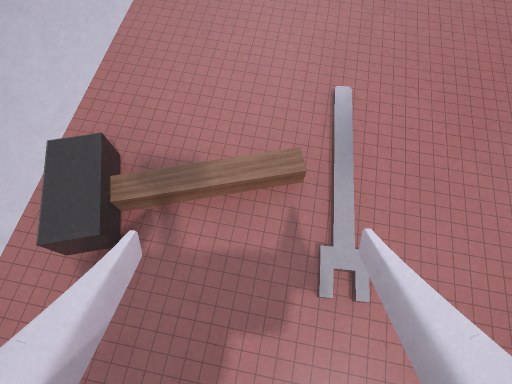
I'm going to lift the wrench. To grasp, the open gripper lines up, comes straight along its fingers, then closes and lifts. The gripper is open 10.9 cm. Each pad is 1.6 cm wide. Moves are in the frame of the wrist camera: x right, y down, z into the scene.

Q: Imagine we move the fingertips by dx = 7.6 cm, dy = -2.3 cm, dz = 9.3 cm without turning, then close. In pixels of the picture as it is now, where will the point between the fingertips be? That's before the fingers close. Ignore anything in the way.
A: [348, 193]

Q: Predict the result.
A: It's held firmly, and lifts cleanly.

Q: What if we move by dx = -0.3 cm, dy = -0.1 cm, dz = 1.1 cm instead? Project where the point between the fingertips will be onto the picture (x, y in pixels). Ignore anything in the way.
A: [246, 236]

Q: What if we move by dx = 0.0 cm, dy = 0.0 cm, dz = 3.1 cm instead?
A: [250, 233]

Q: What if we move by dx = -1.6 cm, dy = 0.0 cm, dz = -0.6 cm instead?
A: [216, 243]

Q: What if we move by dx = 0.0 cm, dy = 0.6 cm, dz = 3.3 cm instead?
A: [251, 243]
